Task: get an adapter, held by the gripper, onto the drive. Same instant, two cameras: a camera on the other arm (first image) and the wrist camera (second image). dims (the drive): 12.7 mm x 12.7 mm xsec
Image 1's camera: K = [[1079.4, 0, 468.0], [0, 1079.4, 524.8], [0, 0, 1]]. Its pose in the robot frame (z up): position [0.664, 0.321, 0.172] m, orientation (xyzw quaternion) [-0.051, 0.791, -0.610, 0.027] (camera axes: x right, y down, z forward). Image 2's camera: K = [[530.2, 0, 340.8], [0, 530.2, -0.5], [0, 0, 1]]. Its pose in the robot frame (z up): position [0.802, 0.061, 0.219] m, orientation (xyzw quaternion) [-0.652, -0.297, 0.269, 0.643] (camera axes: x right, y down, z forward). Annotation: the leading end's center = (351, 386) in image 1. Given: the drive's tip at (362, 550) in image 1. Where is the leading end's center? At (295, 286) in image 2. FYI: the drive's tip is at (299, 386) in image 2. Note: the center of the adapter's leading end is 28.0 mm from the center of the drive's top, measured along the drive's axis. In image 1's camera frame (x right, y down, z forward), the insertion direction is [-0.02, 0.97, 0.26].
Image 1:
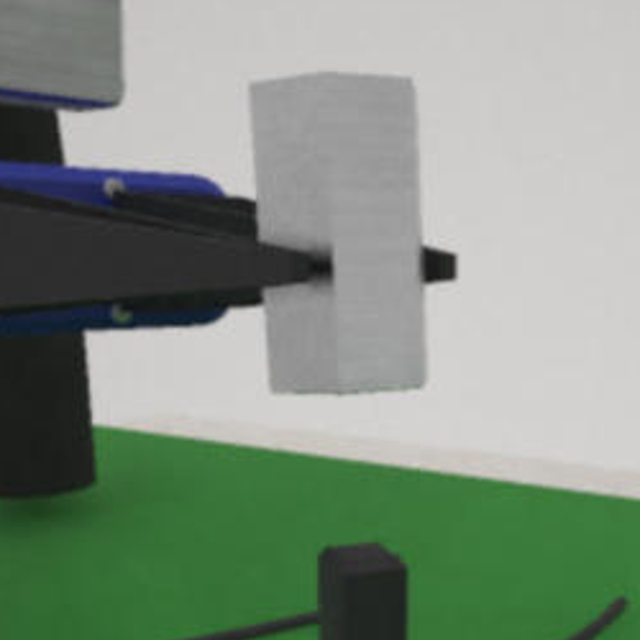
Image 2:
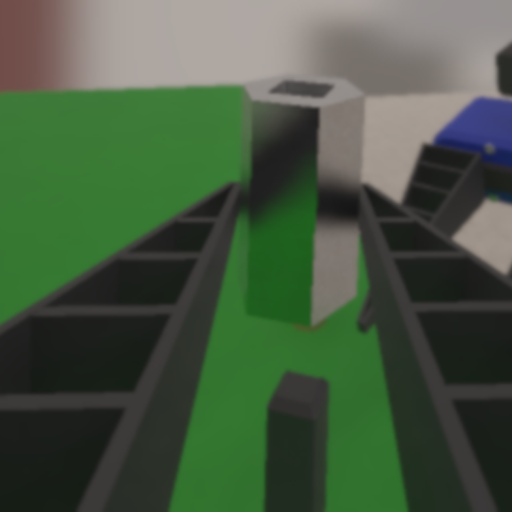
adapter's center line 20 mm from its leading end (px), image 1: (345, 267)
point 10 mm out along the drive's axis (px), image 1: (361, 494)
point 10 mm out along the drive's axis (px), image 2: (300, 347)
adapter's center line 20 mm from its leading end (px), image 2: (298, 205)
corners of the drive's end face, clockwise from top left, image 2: (286, 367), (325, 376), (312, 407), (271, 397)
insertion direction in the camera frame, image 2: [-0.03, 1.00, 0.03]
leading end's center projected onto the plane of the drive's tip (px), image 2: (292, 401)
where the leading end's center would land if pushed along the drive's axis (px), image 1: (353, 543)
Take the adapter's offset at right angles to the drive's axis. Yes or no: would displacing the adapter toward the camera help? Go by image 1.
Yes
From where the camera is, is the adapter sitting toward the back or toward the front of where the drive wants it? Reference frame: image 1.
back
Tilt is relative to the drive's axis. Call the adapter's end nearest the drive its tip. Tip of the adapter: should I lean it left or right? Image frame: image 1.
Left.
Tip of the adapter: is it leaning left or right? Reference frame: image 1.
Right.
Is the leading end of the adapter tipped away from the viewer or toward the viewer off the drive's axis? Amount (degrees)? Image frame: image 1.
toward, 3°
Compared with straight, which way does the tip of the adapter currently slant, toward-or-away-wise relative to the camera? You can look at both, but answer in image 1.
Toward the camera
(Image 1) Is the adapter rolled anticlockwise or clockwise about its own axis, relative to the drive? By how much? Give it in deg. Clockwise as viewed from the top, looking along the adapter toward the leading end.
anticlockwise, 3°
